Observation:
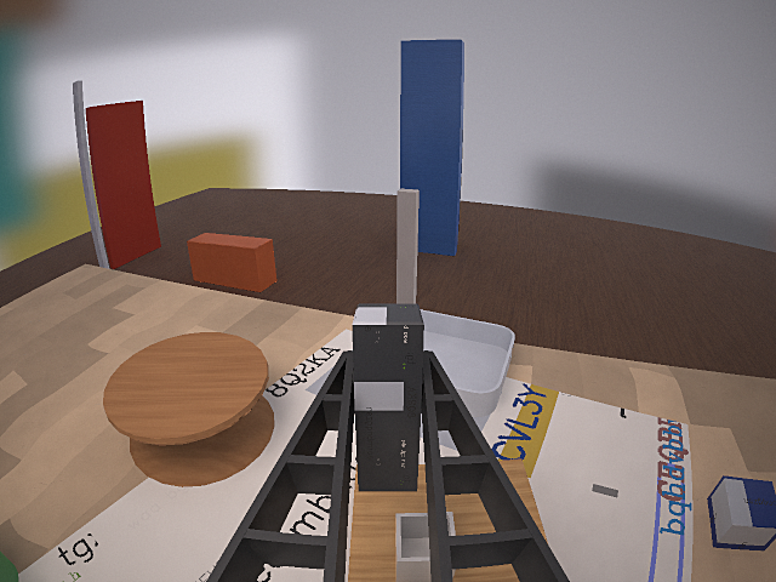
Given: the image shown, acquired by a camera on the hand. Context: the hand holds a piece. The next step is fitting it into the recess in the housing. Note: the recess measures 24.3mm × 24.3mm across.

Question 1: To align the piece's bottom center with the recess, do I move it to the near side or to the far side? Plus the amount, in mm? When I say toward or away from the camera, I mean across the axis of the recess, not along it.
Near side, 5 mm
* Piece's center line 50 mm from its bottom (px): [388, 370]

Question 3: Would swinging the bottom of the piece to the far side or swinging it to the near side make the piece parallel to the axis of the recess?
Far side

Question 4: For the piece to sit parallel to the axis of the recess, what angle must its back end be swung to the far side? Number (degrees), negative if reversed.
-11.1
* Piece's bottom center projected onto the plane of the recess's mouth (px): [387, 525]
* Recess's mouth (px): [426, 535]
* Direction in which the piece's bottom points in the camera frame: [0.00, 0.97, 0.24]
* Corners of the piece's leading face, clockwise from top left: [363, 459], [412, 459], [414, 491], [360, 491]
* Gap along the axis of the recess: 41 mm
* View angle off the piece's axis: 50.3°
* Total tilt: 11.2°
